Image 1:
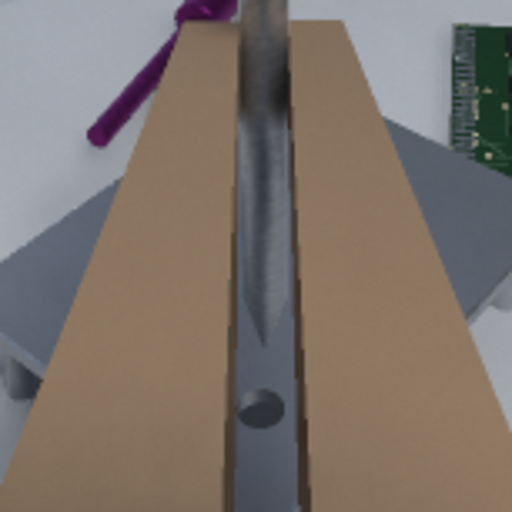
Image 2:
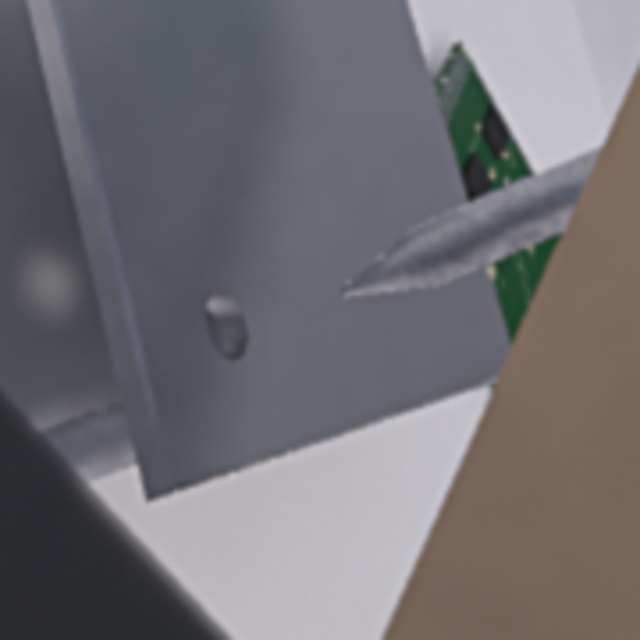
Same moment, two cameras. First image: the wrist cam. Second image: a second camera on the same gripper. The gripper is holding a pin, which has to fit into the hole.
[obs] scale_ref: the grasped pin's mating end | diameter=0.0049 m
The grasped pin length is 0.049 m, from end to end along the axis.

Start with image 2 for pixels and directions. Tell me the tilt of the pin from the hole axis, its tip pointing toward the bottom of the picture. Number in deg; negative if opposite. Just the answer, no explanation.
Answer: +2
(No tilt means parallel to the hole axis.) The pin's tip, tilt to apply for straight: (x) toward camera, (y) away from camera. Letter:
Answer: y
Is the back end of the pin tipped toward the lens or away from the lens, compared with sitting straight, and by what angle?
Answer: Away from the lens, 3°
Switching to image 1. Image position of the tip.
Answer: (265,345)
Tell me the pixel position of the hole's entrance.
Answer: (260,408)
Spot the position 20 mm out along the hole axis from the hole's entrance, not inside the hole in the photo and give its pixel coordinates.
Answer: (259,278)
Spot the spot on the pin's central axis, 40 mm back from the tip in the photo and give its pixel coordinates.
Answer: (263,28)
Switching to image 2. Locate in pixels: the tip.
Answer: (344,291)
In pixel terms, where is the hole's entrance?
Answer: (227,326)
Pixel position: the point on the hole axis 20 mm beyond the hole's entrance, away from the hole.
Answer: (447,242)
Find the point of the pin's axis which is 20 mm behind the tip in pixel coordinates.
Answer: (570,193)
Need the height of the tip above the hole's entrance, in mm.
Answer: 10.5 mm
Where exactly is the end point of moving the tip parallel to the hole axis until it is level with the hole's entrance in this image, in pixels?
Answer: (230,335)
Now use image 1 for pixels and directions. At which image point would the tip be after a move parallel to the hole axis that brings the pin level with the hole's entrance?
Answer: (265,411)
